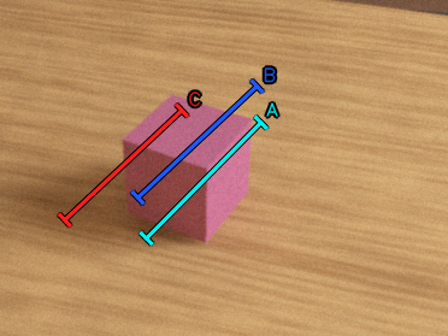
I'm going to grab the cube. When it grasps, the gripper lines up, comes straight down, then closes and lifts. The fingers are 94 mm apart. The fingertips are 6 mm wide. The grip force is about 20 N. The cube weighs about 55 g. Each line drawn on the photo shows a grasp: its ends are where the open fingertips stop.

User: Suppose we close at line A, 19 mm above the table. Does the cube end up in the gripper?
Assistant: Yes
